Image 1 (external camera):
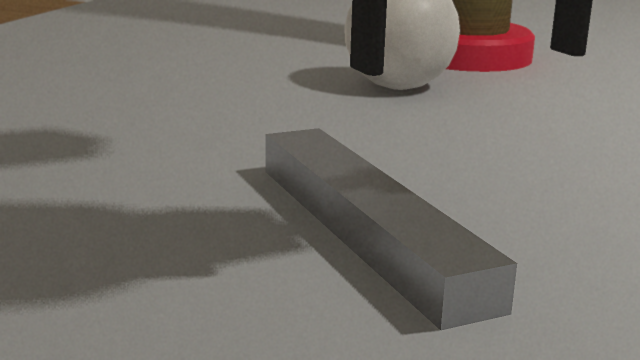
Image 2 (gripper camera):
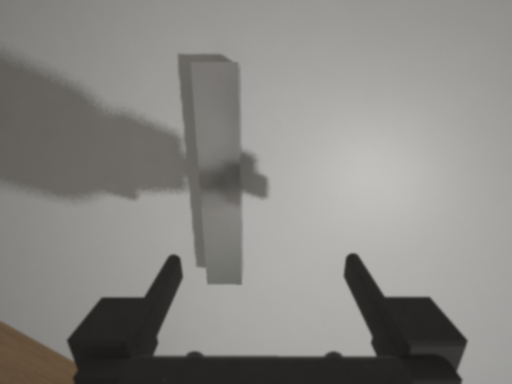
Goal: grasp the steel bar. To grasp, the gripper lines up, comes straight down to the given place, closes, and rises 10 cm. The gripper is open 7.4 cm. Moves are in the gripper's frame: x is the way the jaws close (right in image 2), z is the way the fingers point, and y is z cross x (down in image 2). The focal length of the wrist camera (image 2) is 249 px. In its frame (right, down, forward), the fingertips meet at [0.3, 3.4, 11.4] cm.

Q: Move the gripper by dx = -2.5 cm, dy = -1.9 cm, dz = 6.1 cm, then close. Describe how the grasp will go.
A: It's held firmly, and lifts cleanly.
